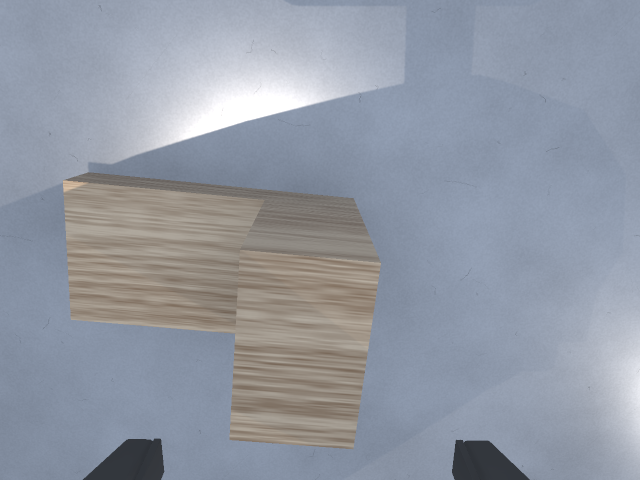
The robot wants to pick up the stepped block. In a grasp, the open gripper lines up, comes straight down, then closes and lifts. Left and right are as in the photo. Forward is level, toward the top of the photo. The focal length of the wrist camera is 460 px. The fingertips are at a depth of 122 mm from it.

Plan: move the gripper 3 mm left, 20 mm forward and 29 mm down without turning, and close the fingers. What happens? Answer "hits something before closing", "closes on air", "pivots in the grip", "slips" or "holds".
holds

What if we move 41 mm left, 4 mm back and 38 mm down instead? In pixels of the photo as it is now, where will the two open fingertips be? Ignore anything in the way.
(79, 383) and (303, 384)

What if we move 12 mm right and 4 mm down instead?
(213, 442) and (493, 444)
